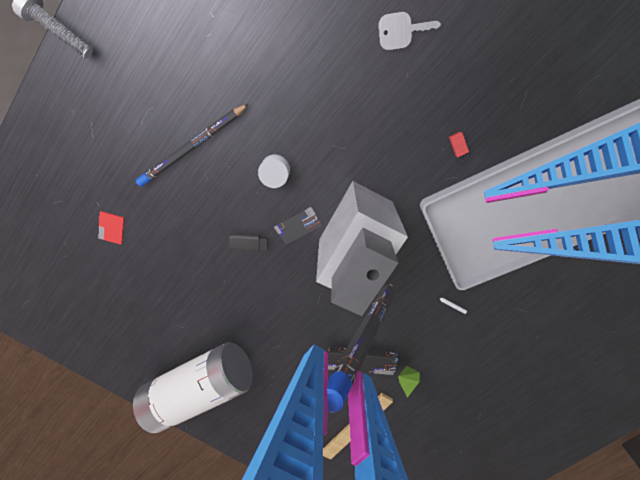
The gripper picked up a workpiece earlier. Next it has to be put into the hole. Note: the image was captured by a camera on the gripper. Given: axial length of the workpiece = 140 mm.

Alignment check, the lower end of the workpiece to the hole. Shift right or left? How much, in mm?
Left, 11.5 mm
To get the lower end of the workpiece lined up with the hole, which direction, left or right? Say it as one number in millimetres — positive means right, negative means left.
-11.5
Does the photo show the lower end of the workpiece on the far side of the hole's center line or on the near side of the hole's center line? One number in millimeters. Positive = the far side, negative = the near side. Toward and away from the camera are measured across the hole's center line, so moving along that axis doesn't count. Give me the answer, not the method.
-4.3
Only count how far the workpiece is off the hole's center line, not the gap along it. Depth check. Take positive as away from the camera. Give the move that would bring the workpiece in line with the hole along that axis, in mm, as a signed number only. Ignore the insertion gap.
+4.3
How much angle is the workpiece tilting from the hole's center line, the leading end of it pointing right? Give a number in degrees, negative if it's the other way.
13.4
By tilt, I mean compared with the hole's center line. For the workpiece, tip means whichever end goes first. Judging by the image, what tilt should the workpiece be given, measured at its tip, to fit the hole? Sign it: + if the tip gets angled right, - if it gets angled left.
-13.4°
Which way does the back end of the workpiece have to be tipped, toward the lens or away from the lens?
Away from the lens
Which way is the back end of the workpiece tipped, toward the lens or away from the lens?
Toward the lens
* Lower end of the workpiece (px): (391, 284)
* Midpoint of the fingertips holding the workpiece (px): (338, 366)
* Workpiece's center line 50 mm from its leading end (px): (378, 310)
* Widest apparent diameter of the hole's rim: 13 px
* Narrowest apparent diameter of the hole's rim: 11 px
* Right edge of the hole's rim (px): (379, 273)
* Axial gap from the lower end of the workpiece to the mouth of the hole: 25.1 mm
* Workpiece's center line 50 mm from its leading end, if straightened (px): (404, 331)
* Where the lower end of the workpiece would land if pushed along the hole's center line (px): (387, 266)
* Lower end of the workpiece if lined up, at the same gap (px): (376, 293)
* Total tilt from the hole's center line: 22.2°
